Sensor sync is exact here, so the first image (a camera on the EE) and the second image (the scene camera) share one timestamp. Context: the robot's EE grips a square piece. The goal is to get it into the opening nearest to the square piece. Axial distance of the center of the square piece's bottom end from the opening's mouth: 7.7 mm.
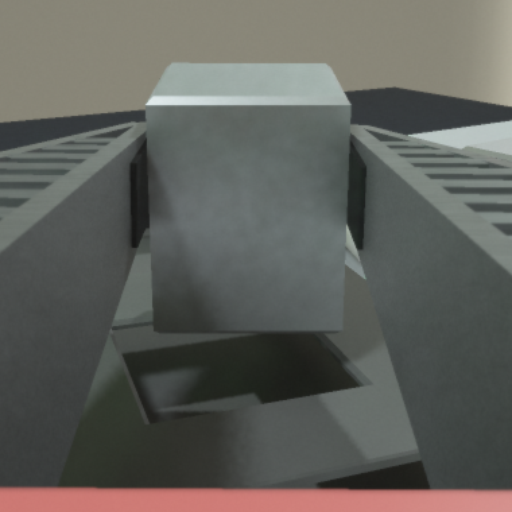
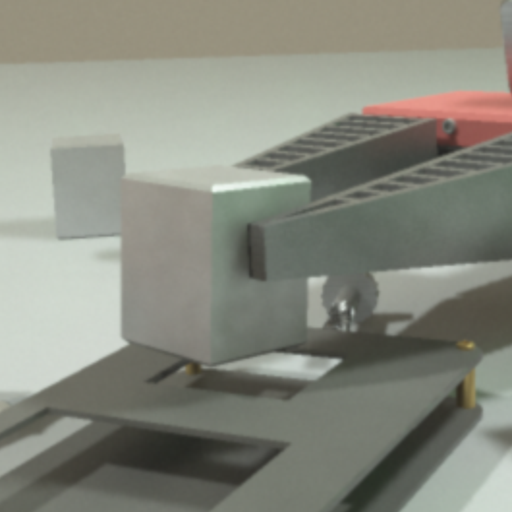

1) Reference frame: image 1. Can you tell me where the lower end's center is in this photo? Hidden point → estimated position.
(248, 294)
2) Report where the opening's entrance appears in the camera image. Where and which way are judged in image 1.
(228, 350)
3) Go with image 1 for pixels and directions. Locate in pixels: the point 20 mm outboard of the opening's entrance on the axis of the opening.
(229, 250)
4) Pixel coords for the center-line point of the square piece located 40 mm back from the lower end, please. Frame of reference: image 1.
(248, 97)
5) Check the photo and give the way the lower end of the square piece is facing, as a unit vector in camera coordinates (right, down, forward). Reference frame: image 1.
[-0.01, 0.96, 0.28]
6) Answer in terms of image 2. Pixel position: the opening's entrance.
(249, 367)
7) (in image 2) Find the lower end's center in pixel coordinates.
(213, 344)
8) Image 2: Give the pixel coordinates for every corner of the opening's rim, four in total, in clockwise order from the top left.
(148, 381), (218, 340), (346, 353), (286, 398)
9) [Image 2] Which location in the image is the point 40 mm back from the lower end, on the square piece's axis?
(215, 189)
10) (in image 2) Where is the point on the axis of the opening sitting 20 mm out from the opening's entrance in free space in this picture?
(246, 292)
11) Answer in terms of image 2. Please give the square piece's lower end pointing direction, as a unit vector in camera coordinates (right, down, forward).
[-0.01, 0.99, 0.16]
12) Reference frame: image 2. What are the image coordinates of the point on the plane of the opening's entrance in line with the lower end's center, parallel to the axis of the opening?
(215, 373)
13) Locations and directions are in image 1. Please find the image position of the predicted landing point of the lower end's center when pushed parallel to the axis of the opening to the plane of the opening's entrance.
(248, 329)
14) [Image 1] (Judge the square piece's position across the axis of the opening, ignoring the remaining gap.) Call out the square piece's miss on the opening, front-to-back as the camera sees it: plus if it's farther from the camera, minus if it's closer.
+9.0 mm
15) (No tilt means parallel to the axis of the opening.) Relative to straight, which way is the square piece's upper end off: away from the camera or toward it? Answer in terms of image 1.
Its upper end is off toward the camera.
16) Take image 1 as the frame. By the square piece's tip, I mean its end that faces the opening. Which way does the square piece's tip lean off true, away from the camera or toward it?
Away
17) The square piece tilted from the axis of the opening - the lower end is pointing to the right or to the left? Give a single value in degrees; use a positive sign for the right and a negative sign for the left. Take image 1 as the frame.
+1
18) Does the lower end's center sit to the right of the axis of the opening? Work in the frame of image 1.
yes
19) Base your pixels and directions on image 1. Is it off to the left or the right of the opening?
right
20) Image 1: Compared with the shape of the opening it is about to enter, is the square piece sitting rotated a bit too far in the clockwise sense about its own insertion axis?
Yes
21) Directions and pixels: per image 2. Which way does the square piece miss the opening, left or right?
left
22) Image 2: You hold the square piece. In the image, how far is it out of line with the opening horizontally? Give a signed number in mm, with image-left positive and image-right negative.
+9.0 mm
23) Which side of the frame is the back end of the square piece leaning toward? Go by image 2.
Right
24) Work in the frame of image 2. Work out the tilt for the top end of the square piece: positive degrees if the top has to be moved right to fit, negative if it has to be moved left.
-3°
